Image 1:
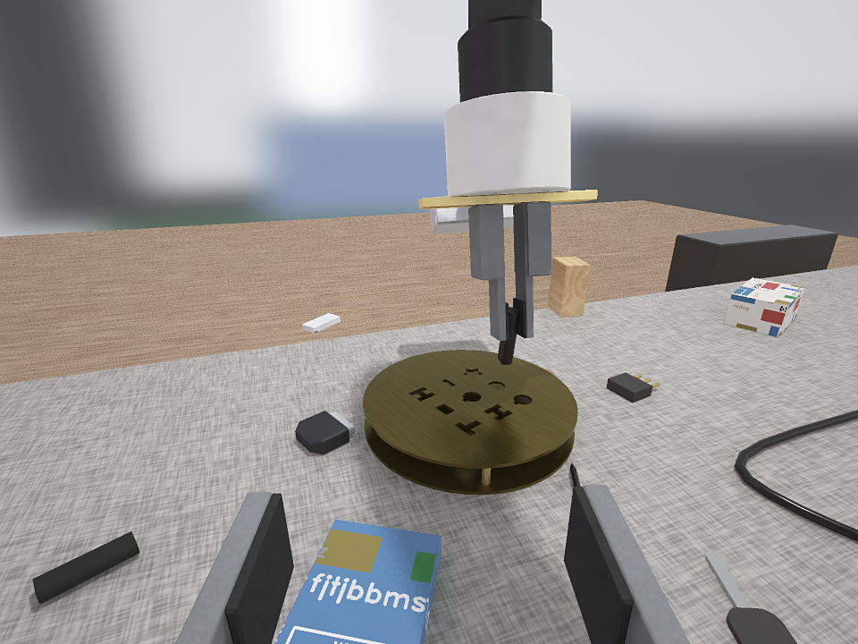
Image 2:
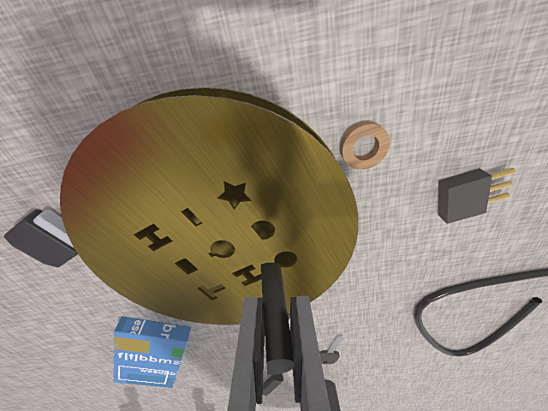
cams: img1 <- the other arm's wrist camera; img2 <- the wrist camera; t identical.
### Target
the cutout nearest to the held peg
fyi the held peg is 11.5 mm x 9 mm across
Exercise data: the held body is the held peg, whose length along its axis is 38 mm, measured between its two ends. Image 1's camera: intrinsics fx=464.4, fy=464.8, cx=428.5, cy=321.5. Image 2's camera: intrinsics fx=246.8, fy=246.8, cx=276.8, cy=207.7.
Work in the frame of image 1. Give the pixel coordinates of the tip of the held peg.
(504, 360)

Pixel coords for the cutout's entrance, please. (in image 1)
(496, 385)

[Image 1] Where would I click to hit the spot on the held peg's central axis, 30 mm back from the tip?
(510, 321)

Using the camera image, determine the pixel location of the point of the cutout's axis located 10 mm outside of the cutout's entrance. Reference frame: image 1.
(497, 373)

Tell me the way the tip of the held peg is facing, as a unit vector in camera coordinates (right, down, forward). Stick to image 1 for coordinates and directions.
[-0.07, 0.91, 0.41]

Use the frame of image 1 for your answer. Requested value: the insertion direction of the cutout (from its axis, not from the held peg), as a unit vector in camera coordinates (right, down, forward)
[0.00, 0.92, 0.38]

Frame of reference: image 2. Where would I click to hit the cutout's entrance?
(262, 230)

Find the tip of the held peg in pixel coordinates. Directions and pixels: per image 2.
(268, 271)

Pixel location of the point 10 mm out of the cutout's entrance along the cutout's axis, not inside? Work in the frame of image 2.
(262, 244)

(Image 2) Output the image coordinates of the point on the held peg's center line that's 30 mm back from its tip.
(274, 341)

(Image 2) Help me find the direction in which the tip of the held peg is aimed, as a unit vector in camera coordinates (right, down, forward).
[-0.10, -0.60, 0.80]

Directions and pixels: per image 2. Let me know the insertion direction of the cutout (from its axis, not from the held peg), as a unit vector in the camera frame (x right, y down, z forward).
[-0.04, -0.56, 0.83]

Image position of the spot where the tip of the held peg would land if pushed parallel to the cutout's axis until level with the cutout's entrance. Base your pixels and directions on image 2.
(267, 237)

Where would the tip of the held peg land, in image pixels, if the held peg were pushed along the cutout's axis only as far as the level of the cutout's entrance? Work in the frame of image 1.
(502, 388)

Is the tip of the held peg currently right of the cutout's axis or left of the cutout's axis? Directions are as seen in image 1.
Right

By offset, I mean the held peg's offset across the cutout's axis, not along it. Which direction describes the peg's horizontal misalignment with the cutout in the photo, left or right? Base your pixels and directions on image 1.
Right

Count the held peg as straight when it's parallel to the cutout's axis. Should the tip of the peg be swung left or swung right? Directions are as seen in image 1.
It should be swung right.

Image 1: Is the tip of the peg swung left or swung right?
It's swung left.

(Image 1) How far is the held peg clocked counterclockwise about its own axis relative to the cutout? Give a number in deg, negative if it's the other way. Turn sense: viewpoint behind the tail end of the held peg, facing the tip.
-29

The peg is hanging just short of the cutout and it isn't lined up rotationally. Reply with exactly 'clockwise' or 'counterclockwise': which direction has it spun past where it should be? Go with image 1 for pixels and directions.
clockwise

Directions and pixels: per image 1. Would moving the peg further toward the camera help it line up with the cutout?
No

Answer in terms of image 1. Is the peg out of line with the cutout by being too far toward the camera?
Yes

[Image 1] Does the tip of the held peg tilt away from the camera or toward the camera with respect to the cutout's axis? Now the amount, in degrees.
Away, 1°

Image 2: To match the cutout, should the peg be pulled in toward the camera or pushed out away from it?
Pulled in

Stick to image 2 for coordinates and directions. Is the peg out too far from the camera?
Yes

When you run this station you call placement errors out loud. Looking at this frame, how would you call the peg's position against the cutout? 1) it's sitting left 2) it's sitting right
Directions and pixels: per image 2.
2

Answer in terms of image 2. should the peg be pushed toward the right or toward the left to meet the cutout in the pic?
toward the left
